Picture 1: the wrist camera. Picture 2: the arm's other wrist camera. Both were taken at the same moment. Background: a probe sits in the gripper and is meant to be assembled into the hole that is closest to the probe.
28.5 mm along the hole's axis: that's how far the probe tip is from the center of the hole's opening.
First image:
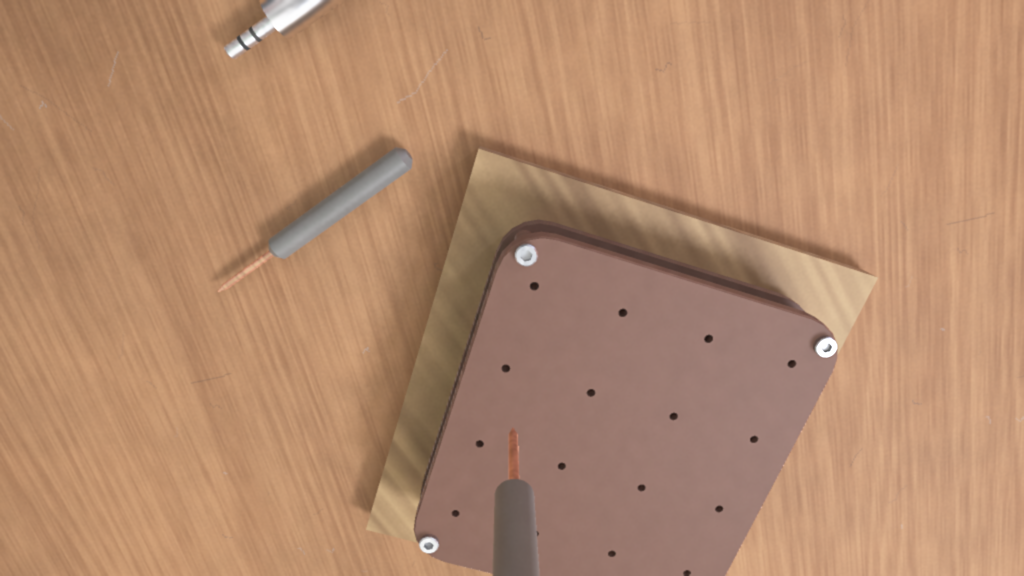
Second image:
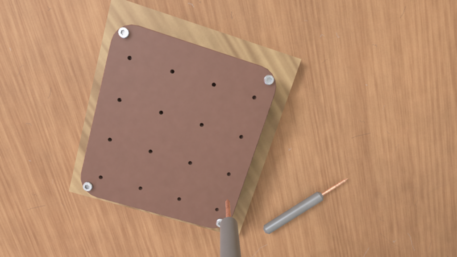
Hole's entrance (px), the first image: [505, 368]
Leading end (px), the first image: [512, 428]
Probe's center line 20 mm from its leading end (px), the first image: [514, 492]
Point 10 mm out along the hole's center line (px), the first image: [505, 387]
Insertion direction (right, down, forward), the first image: [-0.01, -0.31, 0.95]
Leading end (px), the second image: [227, 199]
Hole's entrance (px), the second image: [228, 174]
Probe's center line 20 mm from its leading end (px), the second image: [228, 223]
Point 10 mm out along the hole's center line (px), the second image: [229, 181]
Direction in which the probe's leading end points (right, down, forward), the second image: [-0.03, -0.20, 0.98]
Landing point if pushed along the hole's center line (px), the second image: [226, 175]
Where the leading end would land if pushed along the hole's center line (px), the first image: [511, 365]

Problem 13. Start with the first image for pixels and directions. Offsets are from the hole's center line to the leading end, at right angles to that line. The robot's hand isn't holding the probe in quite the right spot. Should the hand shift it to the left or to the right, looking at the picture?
It should shift it to the left.

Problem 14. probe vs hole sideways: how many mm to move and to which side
1 mm, left

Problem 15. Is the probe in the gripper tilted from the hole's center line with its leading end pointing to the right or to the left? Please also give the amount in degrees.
0°

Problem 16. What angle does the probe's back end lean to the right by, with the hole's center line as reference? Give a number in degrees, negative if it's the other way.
0

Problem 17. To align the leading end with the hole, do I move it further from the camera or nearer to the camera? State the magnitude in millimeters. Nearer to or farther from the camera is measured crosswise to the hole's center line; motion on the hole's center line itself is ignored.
Further, 1 mm

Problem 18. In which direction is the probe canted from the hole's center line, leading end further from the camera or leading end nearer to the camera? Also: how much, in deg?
0°

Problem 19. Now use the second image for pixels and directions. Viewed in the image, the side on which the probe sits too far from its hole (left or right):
Left

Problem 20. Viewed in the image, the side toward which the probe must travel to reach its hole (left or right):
Right
